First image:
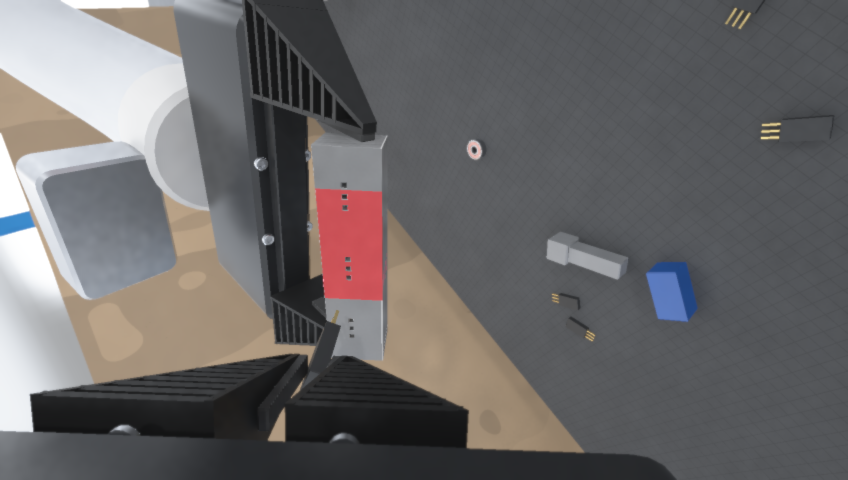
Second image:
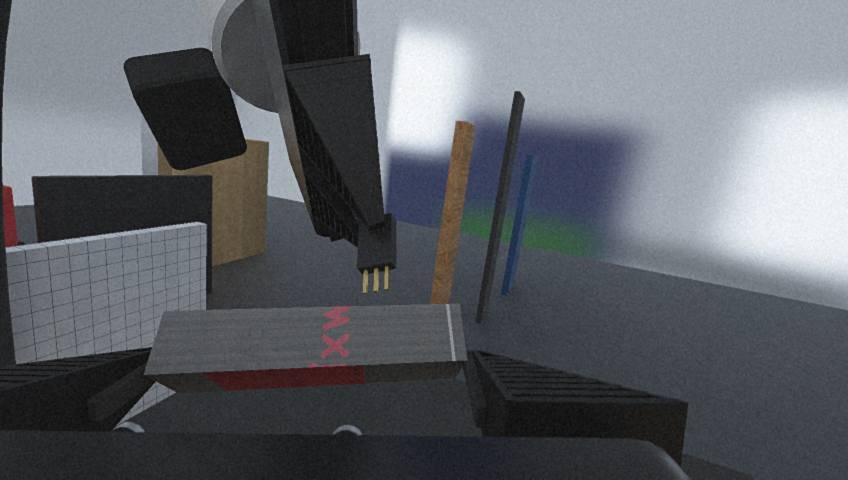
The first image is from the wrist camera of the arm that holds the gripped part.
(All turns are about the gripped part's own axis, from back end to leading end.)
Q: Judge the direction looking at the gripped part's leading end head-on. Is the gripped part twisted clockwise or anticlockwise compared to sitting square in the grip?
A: Anticlockwise
